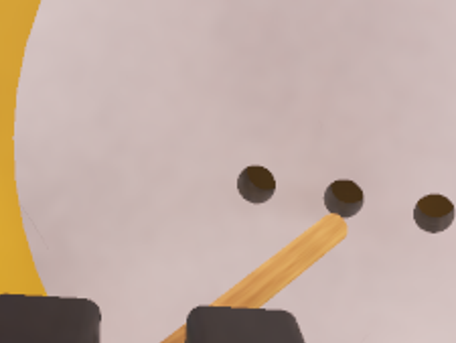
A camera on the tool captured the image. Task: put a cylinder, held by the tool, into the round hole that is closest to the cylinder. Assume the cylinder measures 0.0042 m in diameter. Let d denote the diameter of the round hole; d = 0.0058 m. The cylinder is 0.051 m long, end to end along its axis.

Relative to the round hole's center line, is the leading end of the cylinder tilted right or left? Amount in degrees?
right, 17°
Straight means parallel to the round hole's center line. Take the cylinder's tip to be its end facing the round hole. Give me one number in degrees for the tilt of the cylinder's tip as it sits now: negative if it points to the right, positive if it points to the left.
-17°
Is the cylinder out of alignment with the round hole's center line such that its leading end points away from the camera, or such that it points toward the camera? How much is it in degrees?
toward, 15°
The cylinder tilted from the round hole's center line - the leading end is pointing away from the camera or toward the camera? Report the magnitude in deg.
toward, 15°
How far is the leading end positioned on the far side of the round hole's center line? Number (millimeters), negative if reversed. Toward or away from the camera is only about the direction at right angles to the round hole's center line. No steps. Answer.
2.1
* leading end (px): [335, 226]
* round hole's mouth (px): [343, 198]
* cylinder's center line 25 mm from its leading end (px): [236, 304]
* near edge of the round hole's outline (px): [351, 180]
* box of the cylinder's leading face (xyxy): [322, 212, 349, 240]
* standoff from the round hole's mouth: 6.1 mm
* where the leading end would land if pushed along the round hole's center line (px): [341, 213]
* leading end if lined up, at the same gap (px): [338, 211]
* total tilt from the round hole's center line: 23°
